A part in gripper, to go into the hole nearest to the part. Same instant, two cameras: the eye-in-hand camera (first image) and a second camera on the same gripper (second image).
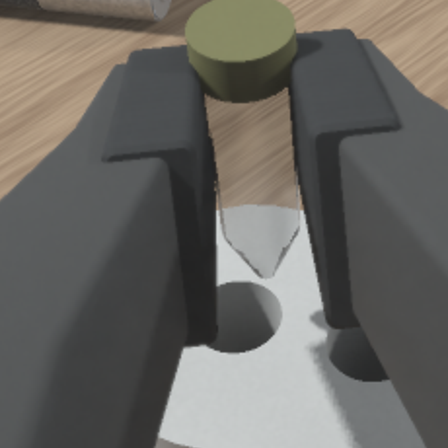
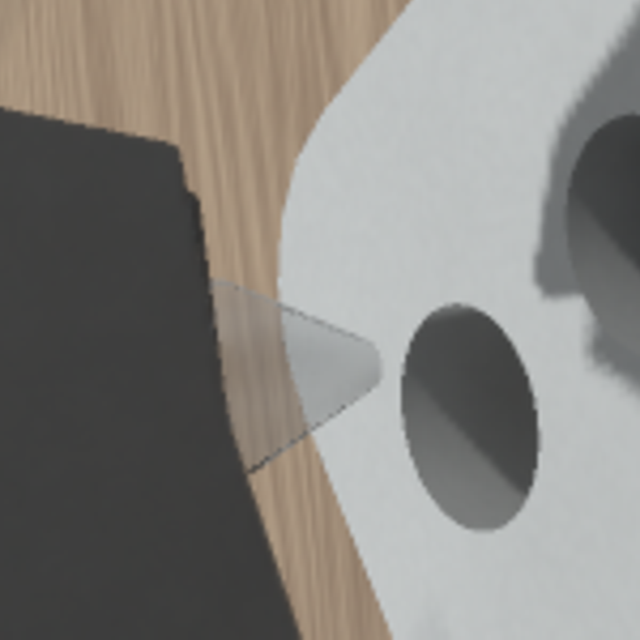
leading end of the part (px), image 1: x=266, y=271
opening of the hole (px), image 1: x=236, y=316
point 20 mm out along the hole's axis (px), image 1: x=222, y=206
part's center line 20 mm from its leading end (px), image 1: x=253, y=153
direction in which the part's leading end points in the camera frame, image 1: [0.03, 0.76, 0.65]
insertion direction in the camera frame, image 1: [0.03, 0.76, 0.65]
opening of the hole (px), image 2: x=467, y=416
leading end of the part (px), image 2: x=368, y=364
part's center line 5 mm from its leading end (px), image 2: x=286, y=372
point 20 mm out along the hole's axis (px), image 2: x=141, y=453
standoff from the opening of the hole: 7.9 mm
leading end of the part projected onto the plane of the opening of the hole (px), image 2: x=492, y=351
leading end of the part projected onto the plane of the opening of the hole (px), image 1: x=270, y=312
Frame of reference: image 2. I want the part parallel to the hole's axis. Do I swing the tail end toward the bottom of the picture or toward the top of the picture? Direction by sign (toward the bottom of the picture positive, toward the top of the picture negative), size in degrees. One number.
0
